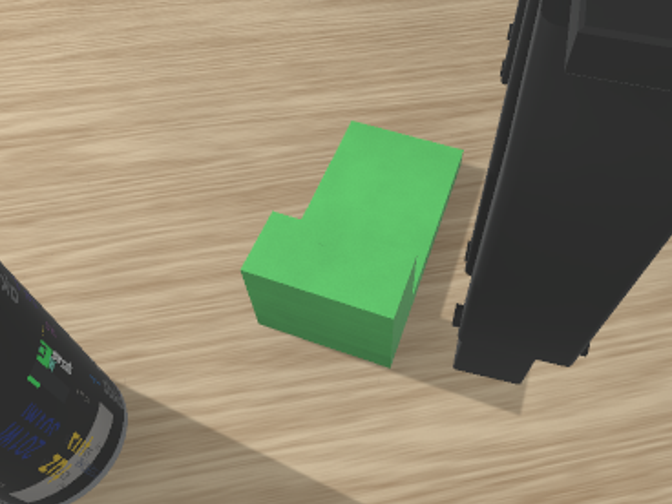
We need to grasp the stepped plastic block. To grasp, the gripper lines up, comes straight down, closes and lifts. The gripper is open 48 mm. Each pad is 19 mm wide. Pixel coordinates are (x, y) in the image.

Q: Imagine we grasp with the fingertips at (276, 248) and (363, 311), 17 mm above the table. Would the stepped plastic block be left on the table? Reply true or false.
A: true
